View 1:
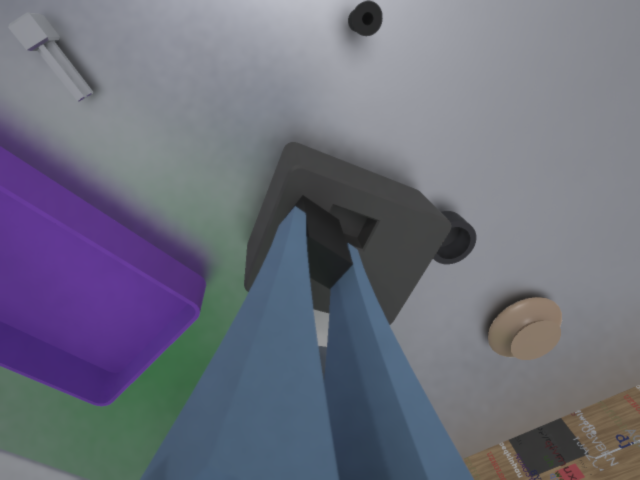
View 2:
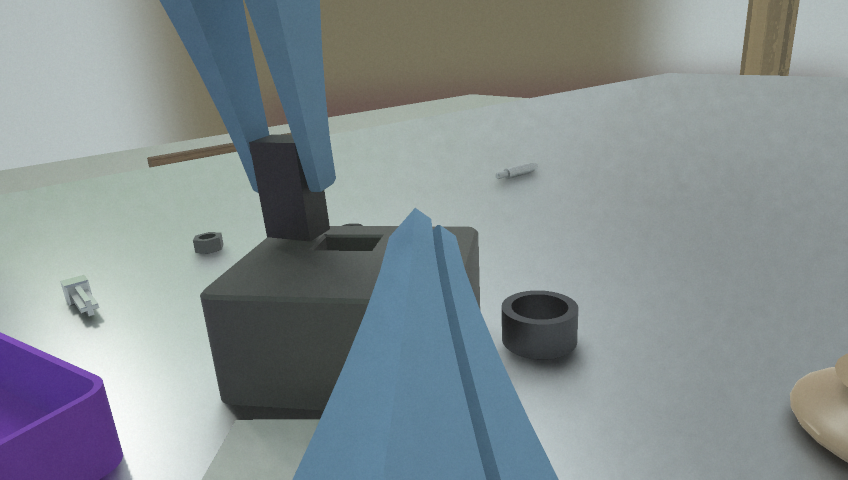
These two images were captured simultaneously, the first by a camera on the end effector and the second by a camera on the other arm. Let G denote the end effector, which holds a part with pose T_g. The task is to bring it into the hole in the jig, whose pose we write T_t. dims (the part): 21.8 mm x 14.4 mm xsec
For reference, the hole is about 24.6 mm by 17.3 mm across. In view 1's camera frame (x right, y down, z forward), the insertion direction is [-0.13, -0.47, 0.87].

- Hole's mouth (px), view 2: (347, 242)
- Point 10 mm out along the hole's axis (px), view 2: (344, 219)
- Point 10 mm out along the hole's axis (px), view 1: (352, 238)
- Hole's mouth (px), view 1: (348, 228)
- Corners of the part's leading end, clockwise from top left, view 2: (266, 237), (288, 225), (330, 229), (310, 241)
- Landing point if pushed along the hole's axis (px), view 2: (299, 241)

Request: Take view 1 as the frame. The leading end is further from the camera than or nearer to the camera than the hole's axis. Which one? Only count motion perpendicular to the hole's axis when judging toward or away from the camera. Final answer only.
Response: Nearer

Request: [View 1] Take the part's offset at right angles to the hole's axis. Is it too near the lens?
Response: Yes

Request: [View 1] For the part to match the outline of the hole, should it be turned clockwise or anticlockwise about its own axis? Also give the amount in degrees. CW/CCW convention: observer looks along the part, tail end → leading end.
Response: 15° anticlockwise

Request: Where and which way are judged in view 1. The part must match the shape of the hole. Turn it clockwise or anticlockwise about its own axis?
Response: Anticlockwise
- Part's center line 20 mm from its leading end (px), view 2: (290, 187)
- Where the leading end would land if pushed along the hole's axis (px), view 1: (311, 215)
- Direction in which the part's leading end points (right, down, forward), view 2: [0.08, 0.93, 0.36]
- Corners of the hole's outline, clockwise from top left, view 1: (333, 206), (377, 221), (362, 249), (319, 236)

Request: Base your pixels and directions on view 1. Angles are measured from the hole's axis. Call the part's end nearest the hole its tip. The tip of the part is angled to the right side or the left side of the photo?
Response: It is angled to the right side.

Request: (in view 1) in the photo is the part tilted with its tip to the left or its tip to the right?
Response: right
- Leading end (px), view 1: (311, 218)
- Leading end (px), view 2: (298, 233)
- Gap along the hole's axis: 4 mm
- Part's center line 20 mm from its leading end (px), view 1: (315, 239)

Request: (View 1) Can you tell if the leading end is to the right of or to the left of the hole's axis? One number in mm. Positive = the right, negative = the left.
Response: -15

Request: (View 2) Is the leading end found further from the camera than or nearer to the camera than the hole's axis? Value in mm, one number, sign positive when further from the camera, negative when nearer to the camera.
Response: 8

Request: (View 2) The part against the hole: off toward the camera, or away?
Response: away
